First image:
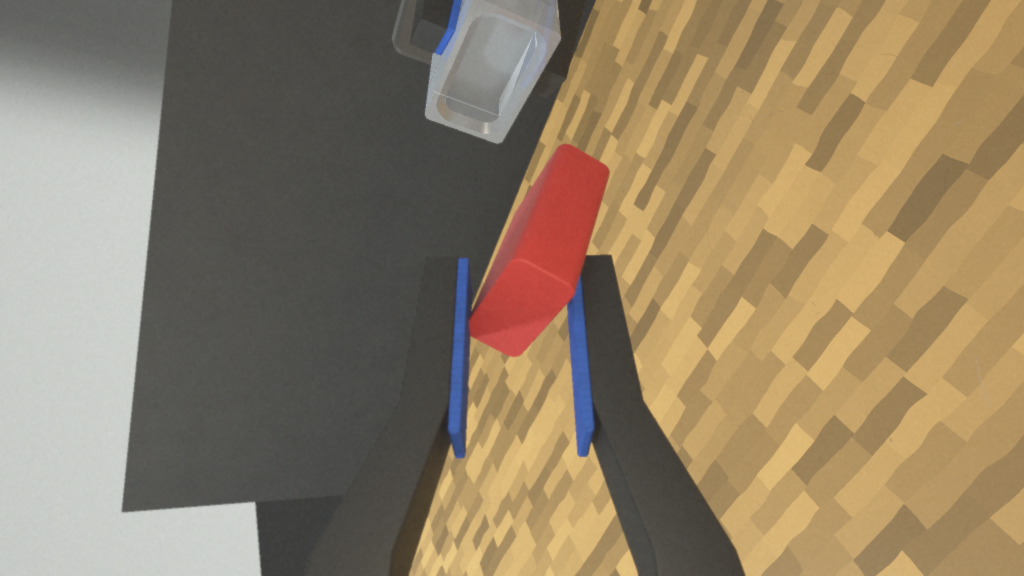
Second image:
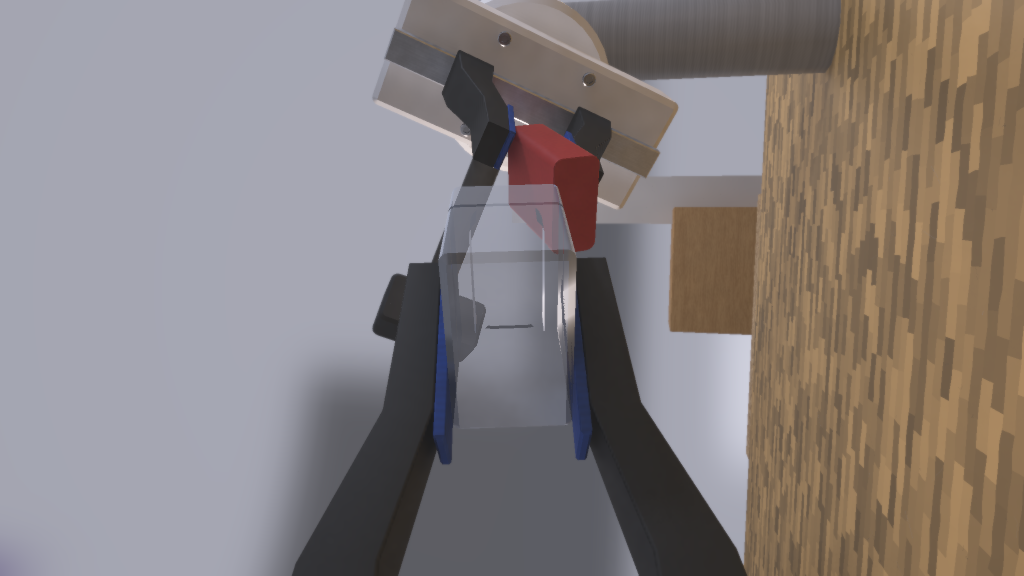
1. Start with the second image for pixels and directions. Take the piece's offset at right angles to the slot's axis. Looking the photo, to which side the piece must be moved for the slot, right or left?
Left
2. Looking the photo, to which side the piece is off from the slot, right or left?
Right
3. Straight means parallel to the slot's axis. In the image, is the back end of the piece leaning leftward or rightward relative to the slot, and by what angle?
Leftward, 17°
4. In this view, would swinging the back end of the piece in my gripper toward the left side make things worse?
Yes
